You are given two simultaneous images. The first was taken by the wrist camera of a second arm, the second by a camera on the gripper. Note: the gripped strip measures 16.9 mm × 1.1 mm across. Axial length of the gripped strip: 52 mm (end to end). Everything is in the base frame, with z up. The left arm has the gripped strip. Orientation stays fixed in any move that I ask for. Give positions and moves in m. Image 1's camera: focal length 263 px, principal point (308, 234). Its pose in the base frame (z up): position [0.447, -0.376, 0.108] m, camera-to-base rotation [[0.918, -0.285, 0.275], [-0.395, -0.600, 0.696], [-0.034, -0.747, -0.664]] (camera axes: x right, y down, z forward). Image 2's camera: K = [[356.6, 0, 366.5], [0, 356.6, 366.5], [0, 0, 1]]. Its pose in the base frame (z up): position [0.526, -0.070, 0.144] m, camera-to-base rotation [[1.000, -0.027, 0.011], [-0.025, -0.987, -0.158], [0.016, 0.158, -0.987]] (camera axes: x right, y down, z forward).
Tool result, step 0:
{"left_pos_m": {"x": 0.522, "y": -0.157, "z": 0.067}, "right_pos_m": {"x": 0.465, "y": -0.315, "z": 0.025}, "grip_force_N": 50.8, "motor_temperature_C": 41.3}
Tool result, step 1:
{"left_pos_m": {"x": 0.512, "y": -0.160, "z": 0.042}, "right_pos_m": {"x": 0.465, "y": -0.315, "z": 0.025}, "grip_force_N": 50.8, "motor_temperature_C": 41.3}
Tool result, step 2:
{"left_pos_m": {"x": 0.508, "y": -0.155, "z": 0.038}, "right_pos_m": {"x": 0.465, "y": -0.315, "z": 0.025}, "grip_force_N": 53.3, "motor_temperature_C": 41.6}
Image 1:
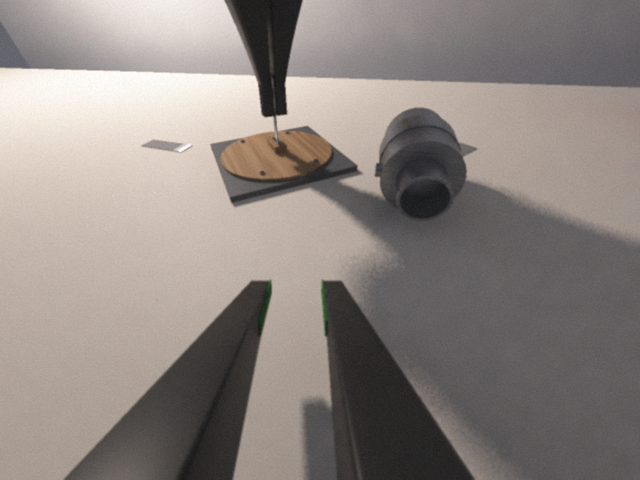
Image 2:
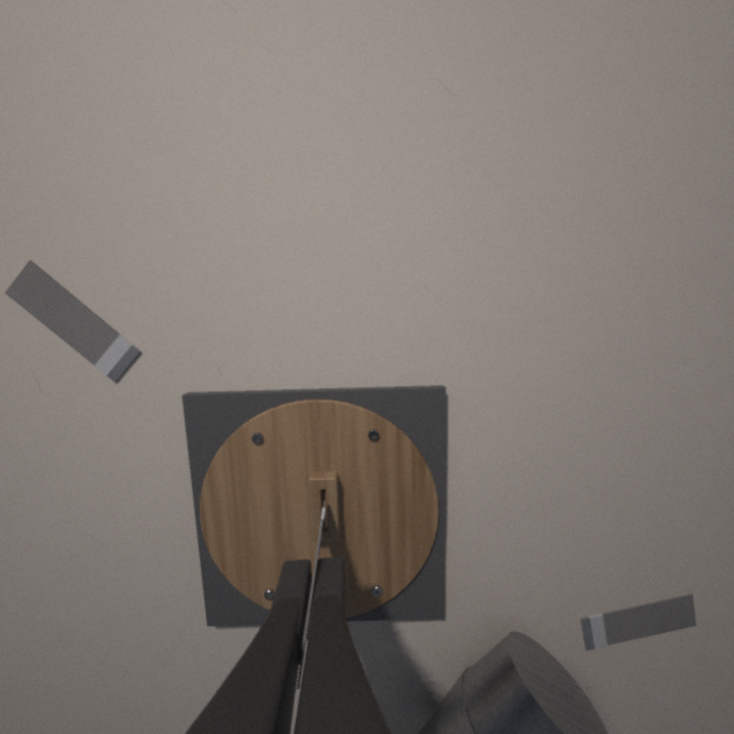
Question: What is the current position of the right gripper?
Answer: {"x": 0.465, "y": -0.315, "z": 0.025}
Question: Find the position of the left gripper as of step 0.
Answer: {"x": 0.522, "y": -0.157, "z": 0.067}
